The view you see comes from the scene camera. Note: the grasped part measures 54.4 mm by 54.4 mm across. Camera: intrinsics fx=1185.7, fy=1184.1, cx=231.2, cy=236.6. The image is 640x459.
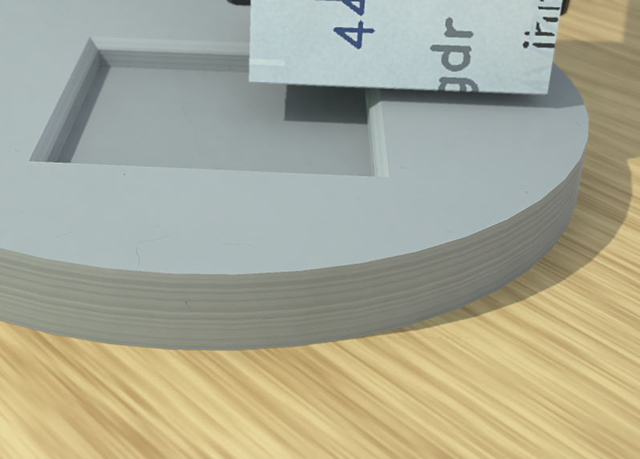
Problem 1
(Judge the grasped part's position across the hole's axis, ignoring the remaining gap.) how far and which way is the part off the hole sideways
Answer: 32.0 mm right

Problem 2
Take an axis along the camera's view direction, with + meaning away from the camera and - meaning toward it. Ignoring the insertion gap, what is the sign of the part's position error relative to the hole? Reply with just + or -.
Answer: +

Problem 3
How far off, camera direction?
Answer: 28.0 mm too far from the camera.

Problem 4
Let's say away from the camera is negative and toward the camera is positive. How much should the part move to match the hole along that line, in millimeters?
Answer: +28.0 mm
